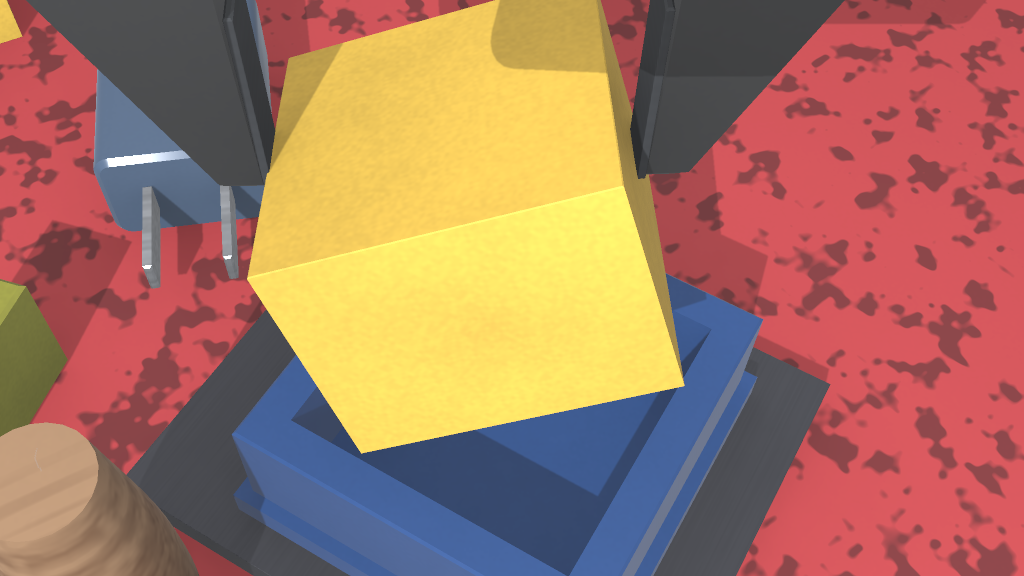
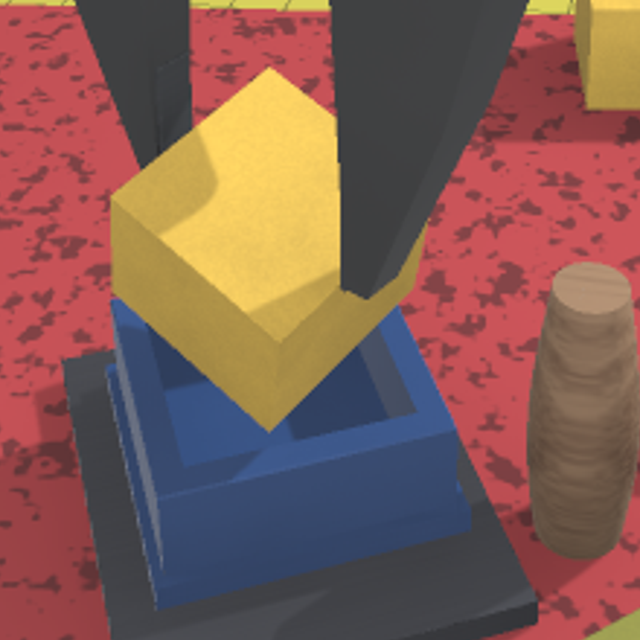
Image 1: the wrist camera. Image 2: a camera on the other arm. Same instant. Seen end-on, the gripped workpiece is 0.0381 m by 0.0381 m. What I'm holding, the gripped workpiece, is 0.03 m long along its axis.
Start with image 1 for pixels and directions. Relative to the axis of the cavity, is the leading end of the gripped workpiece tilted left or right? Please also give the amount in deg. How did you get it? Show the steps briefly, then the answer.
Leading end at (514, 300)
30 mm back along its center line: (433, 114)
If it were straight, that would be at (521, 140)
The difference has a component of 90.4 px left
At about 9.51 px/mm, that's 90.4 / 9.51 = 9.5 mm
Its tail end leans asin(9.5 / 30) = 18° that way, so its leading end points right
So: right, 18°
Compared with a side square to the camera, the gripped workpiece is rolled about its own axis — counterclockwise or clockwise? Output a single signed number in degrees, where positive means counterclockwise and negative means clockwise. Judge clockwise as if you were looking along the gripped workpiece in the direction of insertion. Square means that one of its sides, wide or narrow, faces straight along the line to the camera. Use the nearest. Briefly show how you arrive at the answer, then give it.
Across its leading end, its midline runs from (371, 333) to (664, 266)
Square to the camera, that would run from (373, 361) to (654, 239)
So it's rolled about 15° clockwise
So: -15
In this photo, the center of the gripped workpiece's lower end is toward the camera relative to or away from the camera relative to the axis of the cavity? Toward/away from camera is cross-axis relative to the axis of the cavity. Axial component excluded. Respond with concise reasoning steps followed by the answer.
Image 1: leading end at (514, 300), cavity at (507, 373)
Image 2: leading end at (264, 290), cavity at (274, 359)
Let g be the gap along the axis, d the offset away from image 1's camera, and s the offset to the right in image 1
s ≈ 0.4 mm
In image 1 it looks 9.0 mm out along the axis: 0.5 g + 0.87 d = 9.0
In image 2 it looks 12.0 mm out along the axis: 0.75 g - 0.43 d + 0.51 s = 12.0
Solving: g = 16.3 mm, d = 1.0 mm
So: away
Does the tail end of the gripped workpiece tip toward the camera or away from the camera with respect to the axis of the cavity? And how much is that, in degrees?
away, 10°
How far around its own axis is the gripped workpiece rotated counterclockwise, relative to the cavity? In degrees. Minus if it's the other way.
33
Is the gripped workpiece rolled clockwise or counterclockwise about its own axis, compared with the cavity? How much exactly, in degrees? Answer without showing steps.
counterclockwise, 33°
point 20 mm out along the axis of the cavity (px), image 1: (511, 290)
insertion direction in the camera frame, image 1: [-0.02, 0.56, 0.83]
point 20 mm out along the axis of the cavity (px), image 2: (269, 272)
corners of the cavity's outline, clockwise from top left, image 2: (142, 310), (351, 267), (417, 412), (183, 467)
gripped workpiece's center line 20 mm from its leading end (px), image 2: (270, 228)
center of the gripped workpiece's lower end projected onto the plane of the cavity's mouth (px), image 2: (268, 360)
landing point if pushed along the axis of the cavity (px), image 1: (511, 366)
